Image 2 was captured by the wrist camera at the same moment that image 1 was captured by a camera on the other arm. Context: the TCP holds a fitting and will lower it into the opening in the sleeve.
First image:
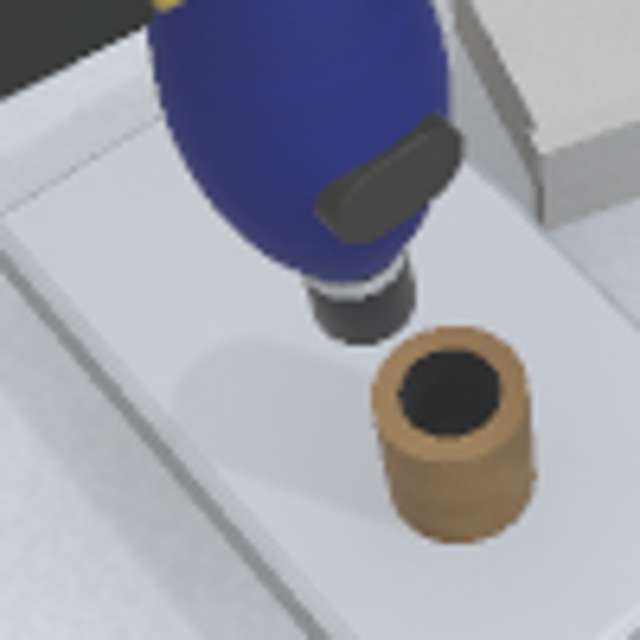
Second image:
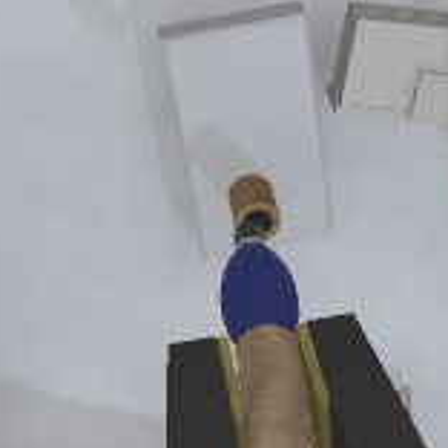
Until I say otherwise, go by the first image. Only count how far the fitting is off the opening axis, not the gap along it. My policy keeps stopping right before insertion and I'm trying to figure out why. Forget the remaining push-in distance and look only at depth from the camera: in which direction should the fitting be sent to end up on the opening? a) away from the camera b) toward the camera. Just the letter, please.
b

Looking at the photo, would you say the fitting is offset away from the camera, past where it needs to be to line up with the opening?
Yes

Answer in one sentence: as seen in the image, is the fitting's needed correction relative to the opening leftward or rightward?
Its needed correction is rightward.

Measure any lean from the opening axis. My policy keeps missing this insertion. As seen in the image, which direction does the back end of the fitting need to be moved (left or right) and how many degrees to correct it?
Right, 2 degrees

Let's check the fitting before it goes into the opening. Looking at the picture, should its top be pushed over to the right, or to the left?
Right
